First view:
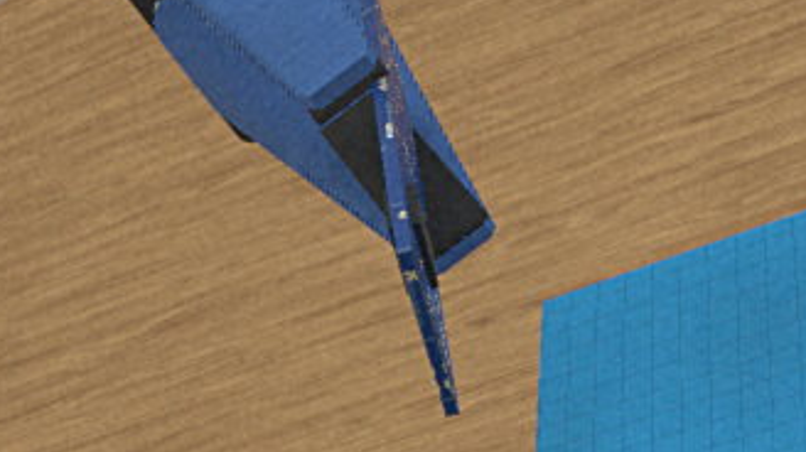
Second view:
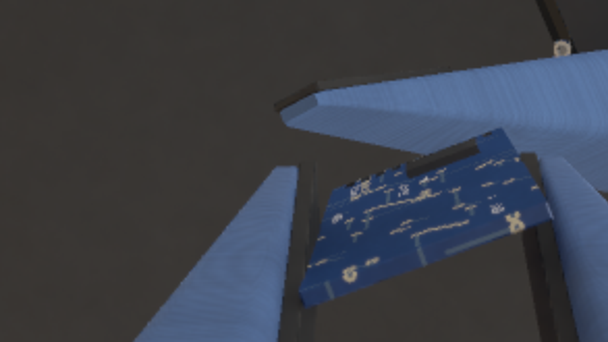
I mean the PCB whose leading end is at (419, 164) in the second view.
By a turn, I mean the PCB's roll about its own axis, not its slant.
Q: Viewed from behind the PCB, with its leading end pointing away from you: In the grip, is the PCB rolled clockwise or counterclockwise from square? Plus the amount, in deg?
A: 18° counterclockwise

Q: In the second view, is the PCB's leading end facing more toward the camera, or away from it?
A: Away

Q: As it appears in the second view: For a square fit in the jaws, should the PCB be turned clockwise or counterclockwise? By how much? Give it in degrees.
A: 18° clockwise
